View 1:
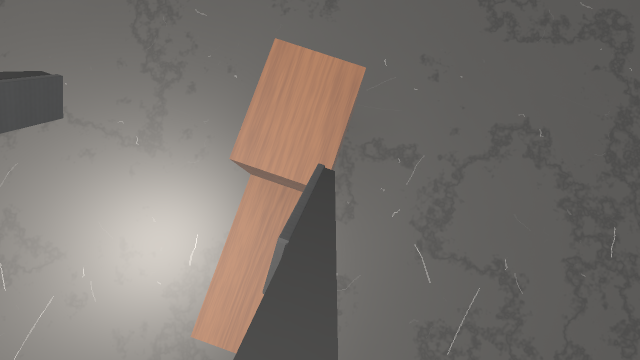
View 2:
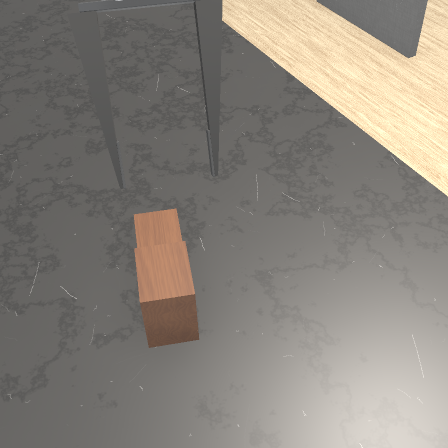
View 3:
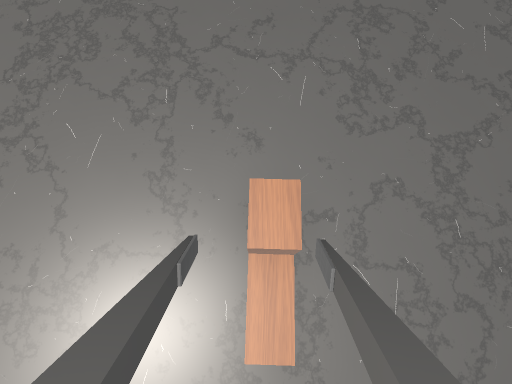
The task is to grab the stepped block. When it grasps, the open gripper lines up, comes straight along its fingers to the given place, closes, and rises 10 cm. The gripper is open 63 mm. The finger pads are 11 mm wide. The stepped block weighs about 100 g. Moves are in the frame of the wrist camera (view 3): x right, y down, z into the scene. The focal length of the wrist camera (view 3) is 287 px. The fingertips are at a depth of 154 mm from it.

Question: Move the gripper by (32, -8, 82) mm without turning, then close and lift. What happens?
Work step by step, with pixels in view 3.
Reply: Open fingertips: (257, 216) and (334, 218)
Their height above the table: 42 mm
Way in: a finger hits the stepped block at (256, 230).
Answer: A finger hits the stepped block on the way in.
